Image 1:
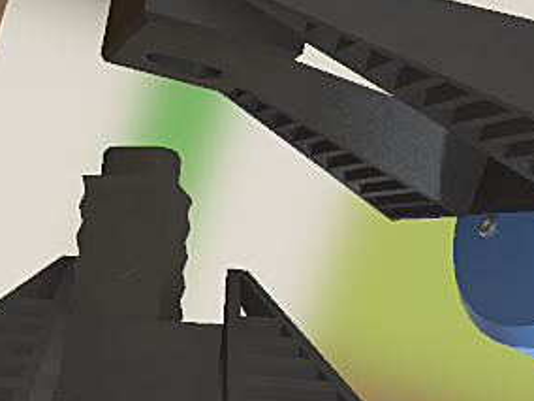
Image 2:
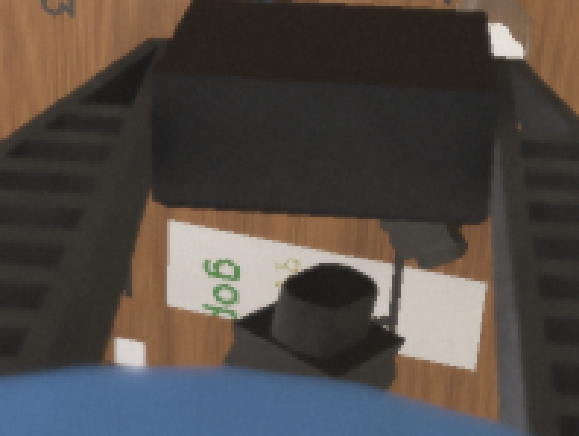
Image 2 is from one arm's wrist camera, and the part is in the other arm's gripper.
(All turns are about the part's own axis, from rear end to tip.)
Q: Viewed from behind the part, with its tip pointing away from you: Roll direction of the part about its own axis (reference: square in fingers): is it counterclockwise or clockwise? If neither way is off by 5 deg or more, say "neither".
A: Counterclockwise
